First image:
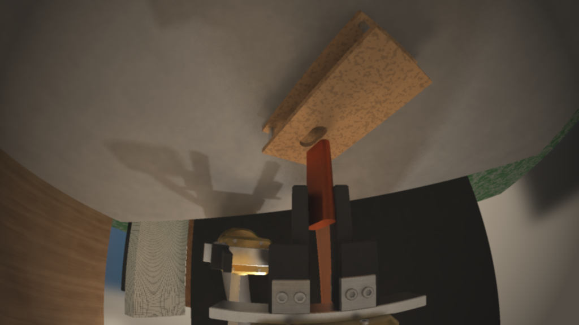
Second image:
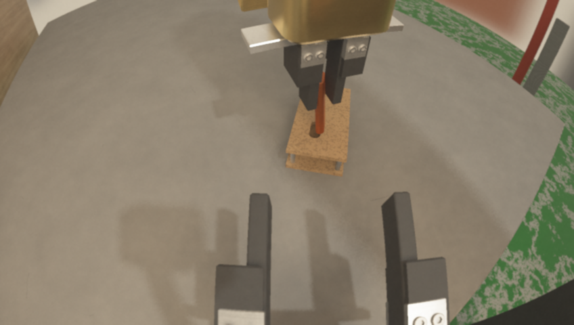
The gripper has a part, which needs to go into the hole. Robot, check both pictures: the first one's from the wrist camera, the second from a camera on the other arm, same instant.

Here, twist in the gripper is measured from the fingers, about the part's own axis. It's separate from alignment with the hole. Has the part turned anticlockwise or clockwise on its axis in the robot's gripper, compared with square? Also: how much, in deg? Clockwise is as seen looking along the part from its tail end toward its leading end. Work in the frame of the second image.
31° clockwise
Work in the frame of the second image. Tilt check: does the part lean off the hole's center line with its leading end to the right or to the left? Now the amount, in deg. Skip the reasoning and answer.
7° right
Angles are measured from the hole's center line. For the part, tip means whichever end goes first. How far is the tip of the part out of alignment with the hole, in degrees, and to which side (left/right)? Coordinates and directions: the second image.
7 degrees, right
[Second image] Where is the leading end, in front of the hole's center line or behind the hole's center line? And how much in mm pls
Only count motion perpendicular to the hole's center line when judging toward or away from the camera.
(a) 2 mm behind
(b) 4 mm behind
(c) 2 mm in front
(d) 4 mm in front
c
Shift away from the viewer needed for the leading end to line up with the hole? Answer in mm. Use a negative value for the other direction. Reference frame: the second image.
2
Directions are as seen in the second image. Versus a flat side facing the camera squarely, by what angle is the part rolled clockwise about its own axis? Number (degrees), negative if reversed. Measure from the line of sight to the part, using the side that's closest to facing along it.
6
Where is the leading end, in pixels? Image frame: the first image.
(317, 148)
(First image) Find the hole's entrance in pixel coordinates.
(313, 137)
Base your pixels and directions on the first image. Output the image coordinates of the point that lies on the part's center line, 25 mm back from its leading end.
(319, 182)
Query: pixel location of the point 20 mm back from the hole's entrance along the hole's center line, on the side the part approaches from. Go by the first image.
(317, 163)
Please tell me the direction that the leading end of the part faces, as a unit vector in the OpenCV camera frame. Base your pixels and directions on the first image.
[0.04, -0.82, 0.57]
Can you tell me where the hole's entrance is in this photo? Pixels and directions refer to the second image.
(315, 129)
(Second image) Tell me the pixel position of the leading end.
(320, 126)
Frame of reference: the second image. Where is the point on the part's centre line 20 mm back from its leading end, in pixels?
(320, 108)
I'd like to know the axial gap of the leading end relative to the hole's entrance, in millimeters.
6
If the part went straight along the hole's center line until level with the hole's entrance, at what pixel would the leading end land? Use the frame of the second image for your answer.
(319, 131)
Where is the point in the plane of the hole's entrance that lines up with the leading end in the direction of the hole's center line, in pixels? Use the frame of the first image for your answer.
(316, 140)
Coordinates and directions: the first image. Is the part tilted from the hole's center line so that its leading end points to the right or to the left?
right
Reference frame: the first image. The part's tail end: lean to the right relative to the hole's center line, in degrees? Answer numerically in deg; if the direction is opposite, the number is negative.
-5
